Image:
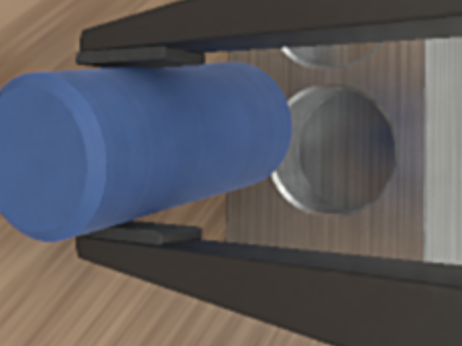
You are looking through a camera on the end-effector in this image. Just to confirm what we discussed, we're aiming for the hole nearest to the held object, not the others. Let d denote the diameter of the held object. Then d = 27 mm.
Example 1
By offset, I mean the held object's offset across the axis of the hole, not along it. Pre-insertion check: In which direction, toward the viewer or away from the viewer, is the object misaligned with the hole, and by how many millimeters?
Away from the viewer, 9.7 mm
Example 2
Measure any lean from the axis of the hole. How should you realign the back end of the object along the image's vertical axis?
Tilt it up
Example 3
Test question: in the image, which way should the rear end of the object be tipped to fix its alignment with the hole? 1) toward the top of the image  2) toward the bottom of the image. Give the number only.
1
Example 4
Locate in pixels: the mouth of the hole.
(328, 150)
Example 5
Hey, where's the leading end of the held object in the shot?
(237, 123)
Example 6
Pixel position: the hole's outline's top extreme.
(330, 87)
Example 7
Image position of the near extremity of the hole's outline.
(393, 153)
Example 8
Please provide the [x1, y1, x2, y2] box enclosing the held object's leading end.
[192, 71, 286, 175]
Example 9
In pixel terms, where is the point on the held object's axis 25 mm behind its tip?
(174, 134)
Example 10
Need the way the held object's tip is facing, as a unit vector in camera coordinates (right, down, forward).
[0.65, -0.09, 0.75]
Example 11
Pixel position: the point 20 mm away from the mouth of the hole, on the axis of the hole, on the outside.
(291, 150)
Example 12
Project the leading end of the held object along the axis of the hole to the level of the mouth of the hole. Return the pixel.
(290, 126)
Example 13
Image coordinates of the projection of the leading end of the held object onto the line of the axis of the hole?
(278, 150)
